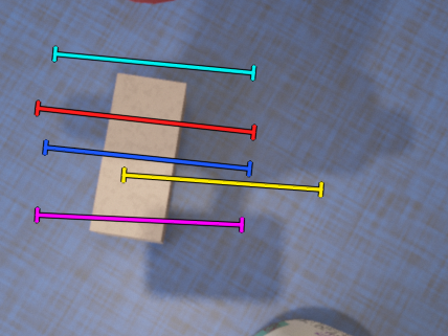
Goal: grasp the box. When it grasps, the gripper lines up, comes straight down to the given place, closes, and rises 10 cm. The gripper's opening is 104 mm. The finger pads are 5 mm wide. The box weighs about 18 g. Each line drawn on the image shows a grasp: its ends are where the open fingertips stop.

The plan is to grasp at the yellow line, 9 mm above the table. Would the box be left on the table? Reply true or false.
true
